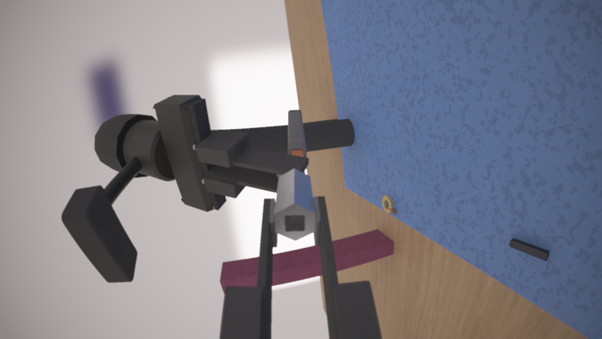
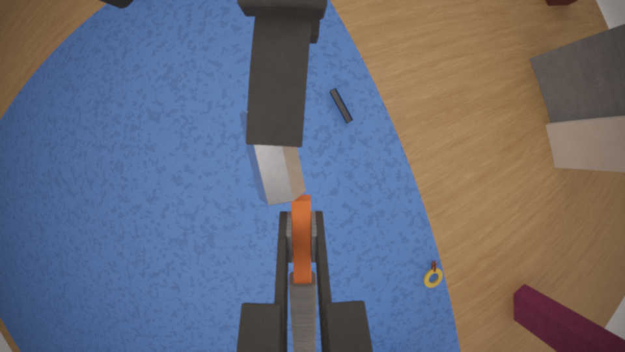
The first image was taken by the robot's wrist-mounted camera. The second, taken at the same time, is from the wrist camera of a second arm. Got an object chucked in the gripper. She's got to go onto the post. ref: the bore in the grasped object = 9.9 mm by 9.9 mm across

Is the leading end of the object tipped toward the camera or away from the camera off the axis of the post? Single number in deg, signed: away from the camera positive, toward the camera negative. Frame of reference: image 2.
0.8
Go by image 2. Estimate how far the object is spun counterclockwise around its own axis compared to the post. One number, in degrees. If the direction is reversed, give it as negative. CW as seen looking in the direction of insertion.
0.0
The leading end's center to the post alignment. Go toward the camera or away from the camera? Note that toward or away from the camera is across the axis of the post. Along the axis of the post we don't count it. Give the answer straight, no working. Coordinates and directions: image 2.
away
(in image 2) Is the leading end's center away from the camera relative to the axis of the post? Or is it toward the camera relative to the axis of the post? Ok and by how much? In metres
toward, 0.0028 m
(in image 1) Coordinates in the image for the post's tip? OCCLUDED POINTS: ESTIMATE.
[299, 193]
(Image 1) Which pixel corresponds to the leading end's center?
[294, 184]
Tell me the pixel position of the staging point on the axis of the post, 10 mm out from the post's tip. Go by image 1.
[300, 202]
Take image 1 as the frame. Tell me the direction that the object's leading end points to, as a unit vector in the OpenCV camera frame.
[-0.02, -0.40, 0.92]
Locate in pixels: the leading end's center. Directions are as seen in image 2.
[282, 195]
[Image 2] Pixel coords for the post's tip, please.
[300, 197]
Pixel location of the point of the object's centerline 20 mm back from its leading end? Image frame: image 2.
[273, 155]
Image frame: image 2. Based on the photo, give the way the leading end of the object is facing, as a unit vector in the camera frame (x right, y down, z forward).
[0.18, 0.94, 0.28]
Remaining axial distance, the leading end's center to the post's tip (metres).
0.0021 m
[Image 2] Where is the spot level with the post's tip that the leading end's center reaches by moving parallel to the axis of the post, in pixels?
[282, 200]
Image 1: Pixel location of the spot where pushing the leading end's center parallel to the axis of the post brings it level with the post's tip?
[294, 182]
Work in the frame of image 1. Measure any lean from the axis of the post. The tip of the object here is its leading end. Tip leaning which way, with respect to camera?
Away from the camera.
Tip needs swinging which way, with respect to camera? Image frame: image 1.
Toward the camera.
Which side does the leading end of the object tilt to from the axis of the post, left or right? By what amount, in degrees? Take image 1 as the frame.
right, 0.9°
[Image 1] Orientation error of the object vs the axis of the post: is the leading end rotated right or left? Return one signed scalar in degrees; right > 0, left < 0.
0.9
